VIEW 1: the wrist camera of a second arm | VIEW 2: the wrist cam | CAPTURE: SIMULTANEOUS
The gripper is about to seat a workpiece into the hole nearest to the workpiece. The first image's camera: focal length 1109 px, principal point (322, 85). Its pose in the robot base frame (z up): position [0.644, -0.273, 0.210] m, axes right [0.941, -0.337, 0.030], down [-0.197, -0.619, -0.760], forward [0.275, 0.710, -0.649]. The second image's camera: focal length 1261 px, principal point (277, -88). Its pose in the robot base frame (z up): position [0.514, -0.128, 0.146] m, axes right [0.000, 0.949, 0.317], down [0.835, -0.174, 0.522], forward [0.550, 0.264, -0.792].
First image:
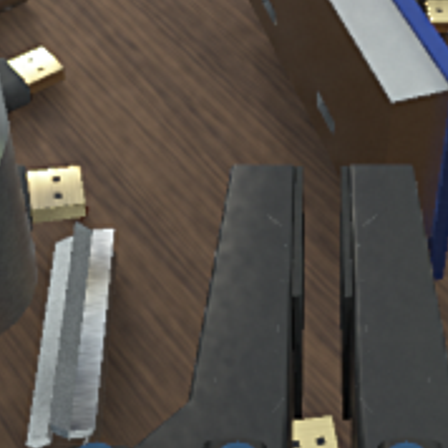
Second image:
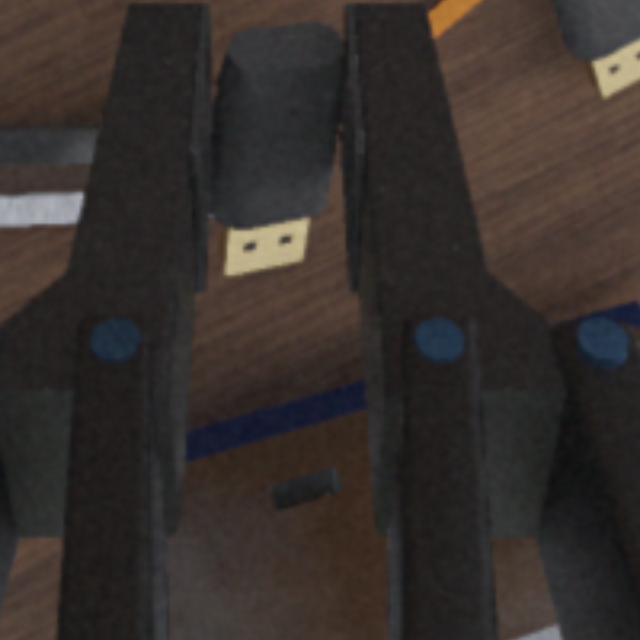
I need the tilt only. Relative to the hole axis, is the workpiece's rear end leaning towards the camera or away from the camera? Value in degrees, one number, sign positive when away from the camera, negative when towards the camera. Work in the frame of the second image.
-1

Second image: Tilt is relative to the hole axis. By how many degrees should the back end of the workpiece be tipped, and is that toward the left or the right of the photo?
5°, toward the left.

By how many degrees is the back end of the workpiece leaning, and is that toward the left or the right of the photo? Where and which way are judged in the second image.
5°, toward the right.

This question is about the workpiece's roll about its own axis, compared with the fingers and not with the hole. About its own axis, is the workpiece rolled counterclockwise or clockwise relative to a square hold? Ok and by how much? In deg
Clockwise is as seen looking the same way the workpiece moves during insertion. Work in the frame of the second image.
Counterclockwise, 18 degrees

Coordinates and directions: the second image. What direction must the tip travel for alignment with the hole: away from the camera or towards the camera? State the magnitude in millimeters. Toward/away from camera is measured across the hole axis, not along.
Away, 2.4 mm

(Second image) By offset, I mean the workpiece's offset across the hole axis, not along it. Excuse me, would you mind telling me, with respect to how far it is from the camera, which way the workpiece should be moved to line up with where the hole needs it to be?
Farther from the camera

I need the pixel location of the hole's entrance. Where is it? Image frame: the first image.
(325, 113)

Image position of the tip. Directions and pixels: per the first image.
(83, 191)

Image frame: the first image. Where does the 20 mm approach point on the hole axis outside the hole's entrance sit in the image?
(248, 130)

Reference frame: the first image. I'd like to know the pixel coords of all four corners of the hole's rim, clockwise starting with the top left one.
(317, 90), (334, 122), (333, 136), (316, 104)

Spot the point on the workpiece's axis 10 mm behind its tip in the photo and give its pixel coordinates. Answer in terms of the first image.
(38, 196)

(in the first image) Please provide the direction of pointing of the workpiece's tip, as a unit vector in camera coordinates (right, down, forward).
[0.96, -0.11, 0.25]

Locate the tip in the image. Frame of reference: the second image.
(259, 257)

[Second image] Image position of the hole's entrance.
(305, 488)

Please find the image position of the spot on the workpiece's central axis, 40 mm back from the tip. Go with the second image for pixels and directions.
(286, 50)

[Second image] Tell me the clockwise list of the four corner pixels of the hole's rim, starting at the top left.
(267, 486), (334, 466), (343, 490), (276, 511)

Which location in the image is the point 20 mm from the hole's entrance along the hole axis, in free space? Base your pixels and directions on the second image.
(307, 417)

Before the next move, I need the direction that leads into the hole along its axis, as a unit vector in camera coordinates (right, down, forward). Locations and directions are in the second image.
[0.00, 0.83, 0.55]

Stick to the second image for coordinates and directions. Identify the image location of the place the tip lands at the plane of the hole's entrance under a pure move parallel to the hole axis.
(262, 500)

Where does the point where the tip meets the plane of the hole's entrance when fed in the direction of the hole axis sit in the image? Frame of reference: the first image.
(336, 134)

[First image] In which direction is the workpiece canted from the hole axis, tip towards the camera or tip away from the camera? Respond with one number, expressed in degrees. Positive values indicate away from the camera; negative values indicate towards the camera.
-1
